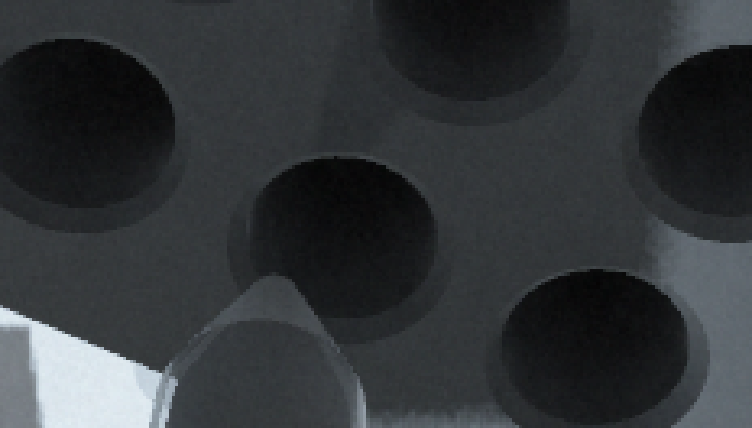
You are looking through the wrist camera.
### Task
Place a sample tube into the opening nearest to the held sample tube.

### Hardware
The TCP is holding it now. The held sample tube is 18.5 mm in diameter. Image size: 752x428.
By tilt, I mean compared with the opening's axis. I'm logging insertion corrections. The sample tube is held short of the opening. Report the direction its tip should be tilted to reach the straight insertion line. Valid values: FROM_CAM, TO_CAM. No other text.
TO_CAM
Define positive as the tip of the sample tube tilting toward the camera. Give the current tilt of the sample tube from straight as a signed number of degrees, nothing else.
-5.2
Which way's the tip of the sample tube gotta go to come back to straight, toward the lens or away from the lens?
Toward
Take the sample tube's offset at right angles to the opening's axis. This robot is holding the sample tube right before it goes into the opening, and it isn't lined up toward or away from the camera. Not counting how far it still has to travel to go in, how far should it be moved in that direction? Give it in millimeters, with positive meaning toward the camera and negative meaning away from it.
+1.4 mm
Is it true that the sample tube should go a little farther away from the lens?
No
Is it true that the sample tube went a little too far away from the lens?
Yes
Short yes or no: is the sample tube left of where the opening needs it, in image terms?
Yes
